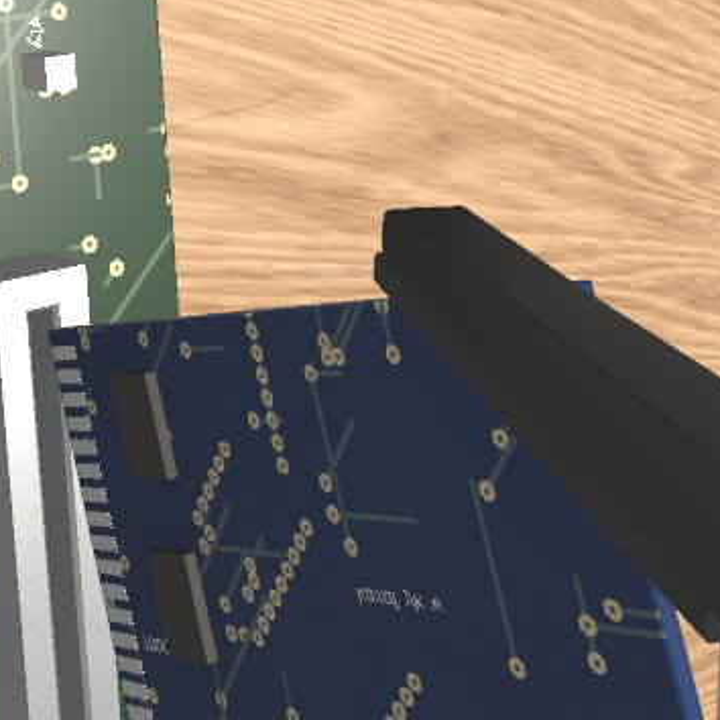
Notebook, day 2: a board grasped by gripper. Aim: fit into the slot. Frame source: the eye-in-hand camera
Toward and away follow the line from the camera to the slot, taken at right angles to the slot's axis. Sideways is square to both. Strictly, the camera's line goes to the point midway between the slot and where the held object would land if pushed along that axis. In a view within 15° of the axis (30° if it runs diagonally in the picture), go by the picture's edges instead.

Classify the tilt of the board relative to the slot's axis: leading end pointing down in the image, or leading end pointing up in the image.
down
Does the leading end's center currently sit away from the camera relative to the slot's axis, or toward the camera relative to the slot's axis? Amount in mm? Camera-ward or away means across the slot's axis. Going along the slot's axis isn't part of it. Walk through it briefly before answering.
Leading end at [112, 610], slot at [64, 580]
Gap along the axis ≈ 7.5 mm
Pushed straight in, it lands at [67, 579]
Its miss has a component of 1.9 px away from the camera
Scale that way ≈ 9.23 px/mm
Offset = 1.9 / 9.23 = 0.2 mm
=> away, 0.2 mm
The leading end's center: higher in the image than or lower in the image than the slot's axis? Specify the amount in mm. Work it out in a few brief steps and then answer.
Leading end at [112, 610], slot at [64, 580]
Gap along the axis ≈ 7.5 mm
Pushed straight in, it lands at [67, 579]
Its miss has a component of 2.1 px up in the image
Scale that way ≈ 11.57 px/mm
Offset = 2.1 / 11.57 = 0.2 mm
=> higher, 0.2 mm
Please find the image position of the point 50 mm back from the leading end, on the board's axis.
[577, 695]
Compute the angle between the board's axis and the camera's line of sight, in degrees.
33°
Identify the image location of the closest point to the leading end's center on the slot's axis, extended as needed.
[110, 611]
